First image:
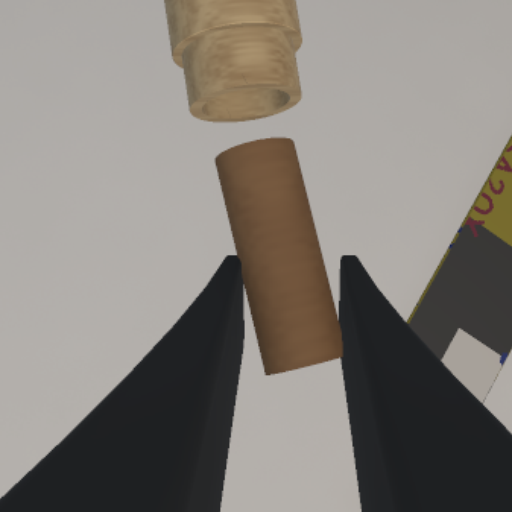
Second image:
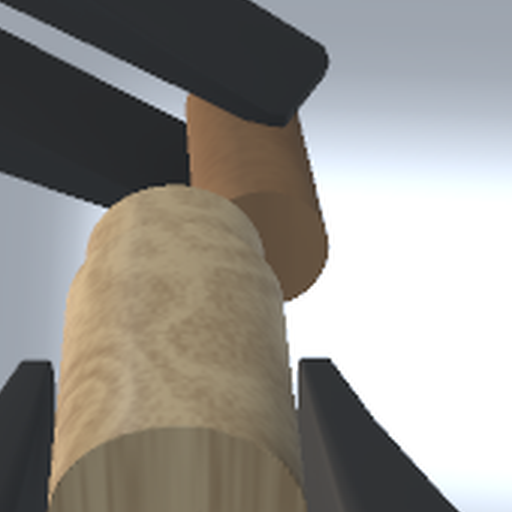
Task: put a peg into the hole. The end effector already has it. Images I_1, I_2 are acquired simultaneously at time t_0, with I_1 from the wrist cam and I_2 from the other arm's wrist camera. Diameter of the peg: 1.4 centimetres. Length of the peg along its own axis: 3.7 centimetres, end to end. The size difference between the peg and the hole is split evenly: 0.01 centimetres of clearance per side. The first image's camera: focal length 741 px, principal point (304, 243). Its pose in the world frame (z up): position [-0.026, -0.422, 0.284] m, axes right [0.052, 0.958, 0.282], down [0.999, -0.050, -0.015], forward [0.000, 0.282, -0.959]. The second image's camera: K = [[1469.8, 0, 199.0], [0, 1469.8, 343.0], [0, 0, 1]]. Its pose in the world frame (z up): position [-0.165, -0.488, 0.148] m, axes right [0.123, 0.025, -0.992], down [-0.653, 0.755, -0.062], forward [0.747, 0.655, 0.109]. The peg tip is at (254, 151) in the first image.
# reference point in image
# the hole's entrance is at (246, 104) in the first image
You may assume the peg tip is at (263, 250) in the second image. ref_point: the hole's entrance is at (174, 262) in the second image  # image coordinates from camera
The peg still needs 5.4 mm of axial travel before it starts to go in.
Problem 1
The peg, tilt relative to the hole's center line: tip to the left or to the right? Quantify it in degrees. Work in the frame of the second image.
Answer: right, 1 deg
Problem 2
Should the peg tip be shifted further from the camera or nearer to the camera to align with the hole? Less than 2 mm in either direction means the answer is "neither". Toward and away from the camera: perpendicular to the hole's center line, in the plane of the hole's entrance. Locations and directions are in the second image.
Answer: nearer
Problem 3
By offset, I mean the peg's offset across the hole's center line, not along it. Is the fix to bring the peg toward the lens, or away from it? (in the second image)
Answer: Toward the lens, 2.8 mm.
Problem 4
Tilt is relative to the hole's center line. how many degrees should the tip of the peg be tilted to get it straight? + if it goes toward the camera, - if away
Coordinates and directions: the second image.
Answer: -5°
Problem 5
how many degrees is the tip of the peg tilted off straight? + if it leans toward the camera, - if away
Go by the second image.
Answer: +5°
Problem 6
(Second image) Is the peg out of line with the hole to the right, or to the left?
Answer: right
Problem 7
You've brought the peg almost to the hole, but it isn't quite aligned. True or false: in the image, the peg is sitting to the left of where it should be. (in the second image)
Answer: False
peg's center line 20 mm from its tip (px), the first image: (281, 263)
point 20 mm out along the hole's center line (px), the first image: (265, 226)
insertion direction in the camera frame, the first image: [-0.16, -0.98, 0.12]
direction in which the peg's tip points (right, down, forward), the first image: [-0.24, -0.96, 0.12]
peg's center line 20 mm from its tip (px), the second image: (249, 168)
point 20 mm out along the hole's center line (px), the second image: (173, 163)
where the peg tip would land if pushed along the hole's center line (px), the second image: (266, 279)
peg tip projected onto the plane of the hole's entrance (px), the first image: (249, 121)
